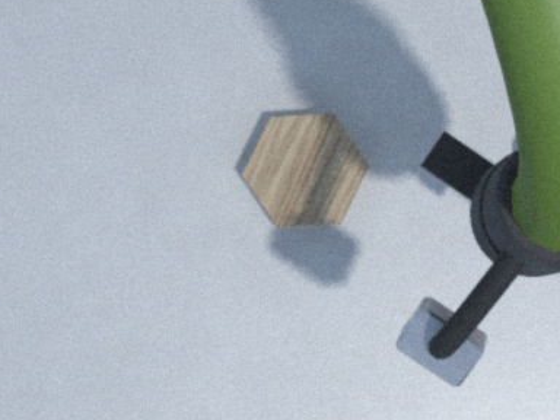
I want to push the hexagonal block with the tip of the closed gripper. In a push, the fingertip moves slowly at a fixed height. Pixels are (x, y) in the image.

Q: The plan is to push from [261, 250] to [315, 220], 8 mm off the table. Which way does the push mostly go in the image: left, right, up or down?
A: right

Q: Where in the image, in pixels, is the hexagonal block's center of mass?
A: [305, 170]

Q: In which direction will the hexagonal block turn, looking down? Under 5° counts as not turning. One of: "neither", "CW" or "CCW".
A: CCW
